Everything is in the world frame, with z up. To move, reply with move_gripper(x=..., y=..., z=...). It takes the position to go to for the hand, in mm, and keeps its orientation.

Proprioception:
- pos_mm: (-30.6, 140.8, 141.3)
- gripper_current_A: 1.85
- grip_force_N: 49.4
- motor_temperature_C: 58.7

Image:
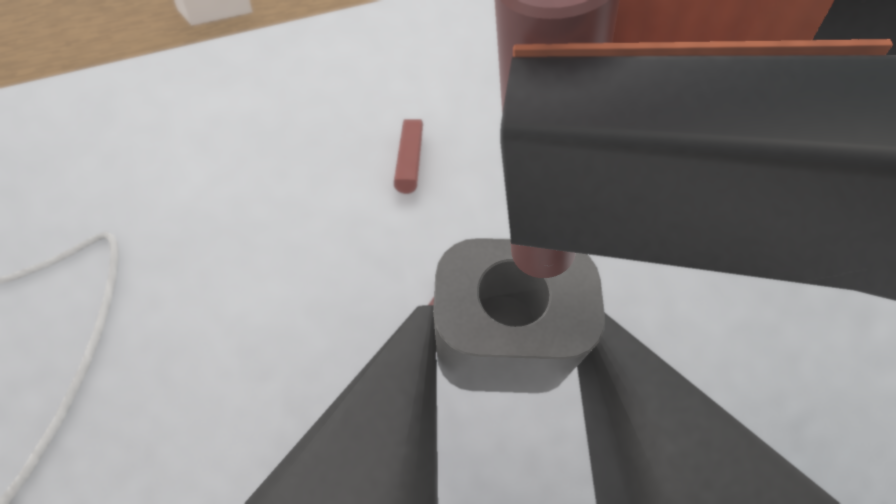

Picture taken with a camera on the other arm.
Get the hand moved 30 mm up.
move_gripper(x=-30.6, y=140.8, z=171.3)
